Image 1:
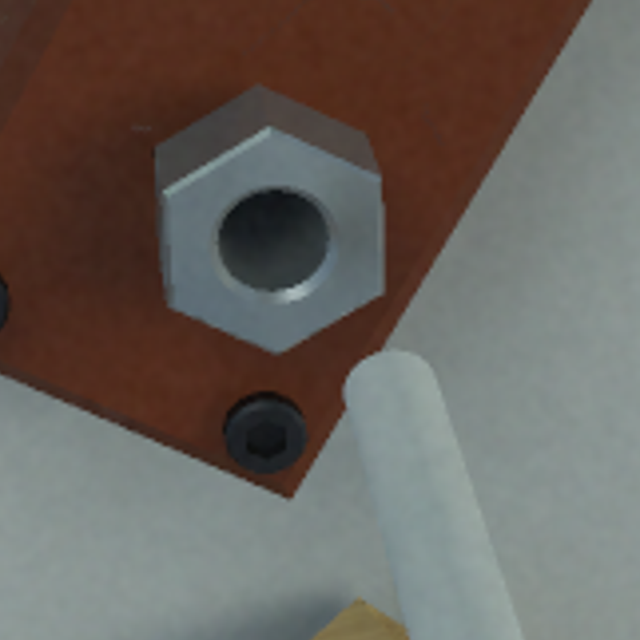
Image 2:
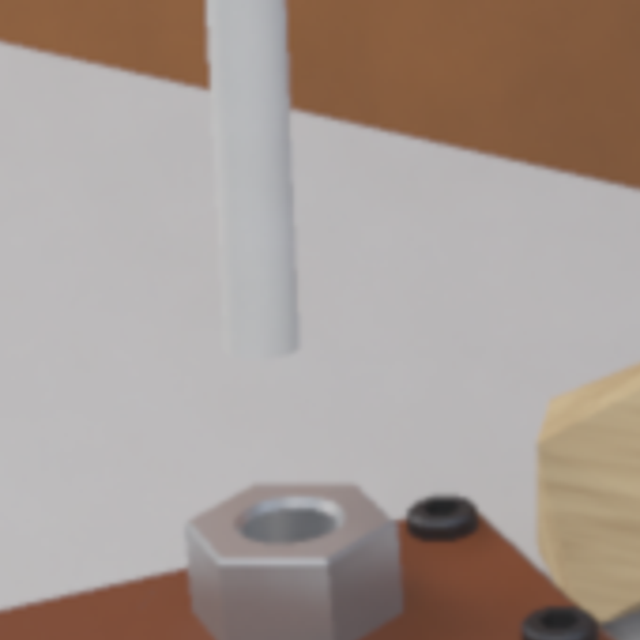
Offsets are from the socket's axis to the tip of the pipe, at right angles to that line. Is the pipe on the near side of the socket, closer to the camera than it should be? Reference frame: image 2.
No

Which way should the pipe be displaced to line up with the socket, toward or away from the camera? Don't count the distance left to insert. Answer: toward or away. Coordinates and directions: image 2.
toward

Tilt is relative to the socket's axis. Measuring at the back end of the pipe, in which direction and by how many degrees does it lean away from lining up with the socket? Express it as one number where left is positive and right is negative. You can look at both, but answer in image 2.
-2°

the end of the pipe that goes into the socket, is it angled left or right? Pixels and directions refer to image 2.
left

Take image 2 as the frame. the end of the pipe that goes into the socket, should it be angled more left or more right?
right

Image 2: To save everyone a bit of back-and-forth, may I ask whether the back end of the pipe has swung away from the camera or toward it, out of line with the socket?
Away

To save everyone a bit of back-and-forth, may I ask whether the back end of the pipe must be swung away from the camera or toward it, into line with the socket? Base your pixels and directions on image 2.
Toward

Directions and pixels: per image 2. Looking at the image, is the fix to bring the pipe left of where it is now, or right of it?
The fix is to bring it right.
